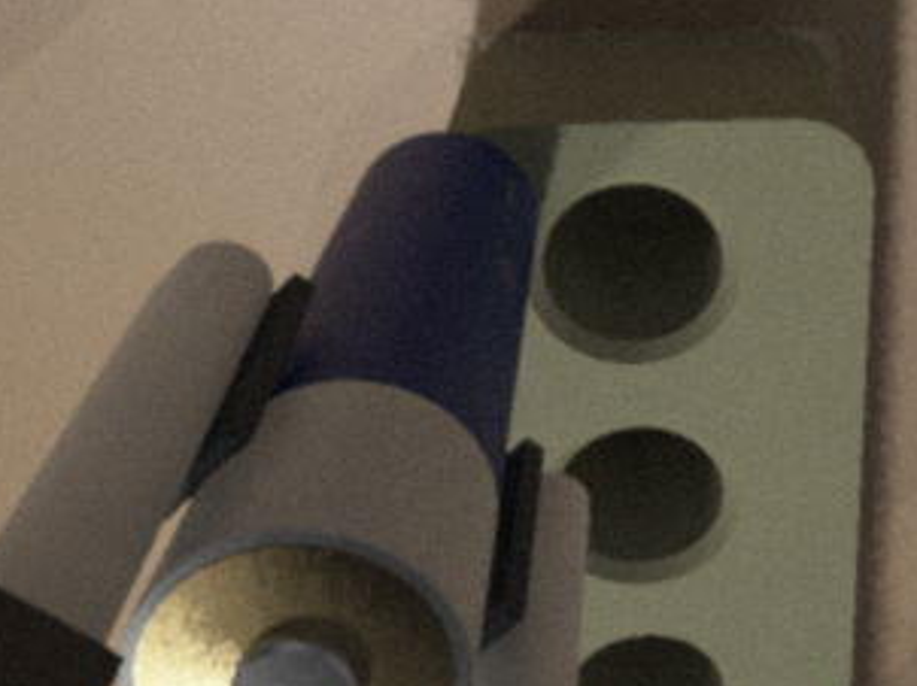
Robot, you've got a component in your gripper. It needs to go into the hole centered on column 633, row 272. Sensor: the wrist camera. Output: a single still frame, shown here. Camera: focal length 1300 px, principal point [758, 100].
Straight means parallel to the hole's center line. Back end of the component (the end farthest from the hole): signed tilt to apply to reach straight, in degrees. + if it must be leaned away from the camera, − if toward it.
5°
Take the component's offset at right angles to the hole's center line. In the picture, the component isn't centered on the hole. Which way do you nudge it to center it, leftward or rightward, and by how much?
Rightward, 19.5 mm
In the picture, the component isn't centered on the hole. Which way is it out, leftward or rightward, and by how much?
Leftward, 19.5 mm
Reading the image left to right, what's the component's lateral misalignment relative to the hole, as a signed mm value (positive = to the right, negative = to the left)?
-19.5 mm
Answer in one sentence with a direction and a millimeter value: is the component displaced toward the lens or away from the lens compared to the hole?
It is displaced 4.3 mm toward the lens.
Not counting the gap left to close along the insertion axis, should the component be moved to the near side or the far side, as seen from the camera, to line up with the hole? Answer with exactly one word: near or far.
far
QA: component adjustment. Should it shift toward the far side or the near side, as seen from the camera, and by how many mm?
Far side, 4.3 mm
